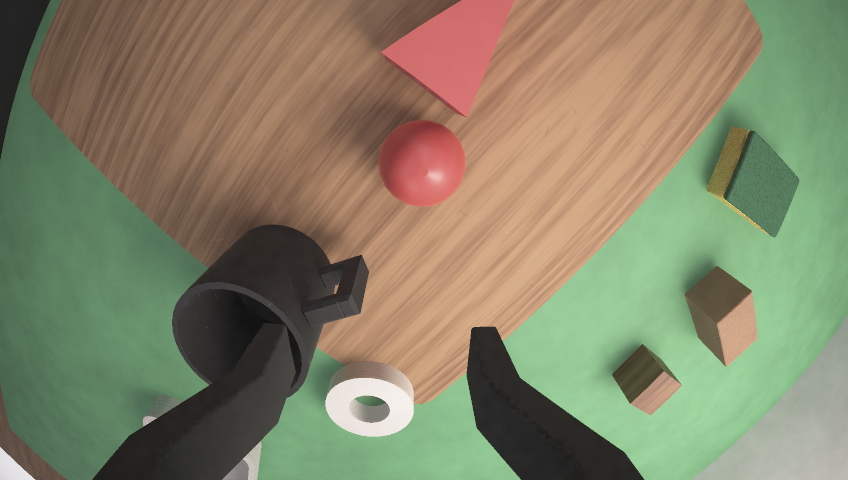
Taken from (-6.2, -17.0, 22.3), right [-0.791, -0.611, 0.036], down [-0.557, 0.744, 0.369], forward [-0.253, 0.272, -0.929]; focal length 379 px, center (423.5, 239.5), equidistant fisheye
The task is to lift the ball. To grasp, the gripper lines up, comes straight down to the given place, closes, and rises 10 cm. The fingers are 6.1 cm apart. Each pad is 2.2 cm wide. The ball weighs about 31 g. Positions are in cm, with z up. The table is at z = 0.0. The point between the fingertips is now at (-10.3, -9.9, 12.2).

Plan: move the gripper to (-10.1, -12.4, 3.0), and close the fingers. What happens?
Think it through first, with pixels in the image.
Open fingertips: (357, 210) and (471, 211)
Their height above the table: 3.0 cm
Way in: clear.
The fingers overlap it by 1.2 cm from their tips.
They meet a corner or a slope.
That's too steep for friction to hold.
Answer: It slips out as the fingers close.

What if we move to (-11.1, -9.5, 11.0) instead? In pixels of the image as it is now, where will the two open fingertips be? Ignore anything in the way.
(313, 350) and (474, 351)

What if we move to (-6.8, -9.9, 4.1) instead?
(279, 219) and (394, 219)

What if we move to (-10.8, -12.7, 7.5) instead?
(363, 247) and (505, 247)
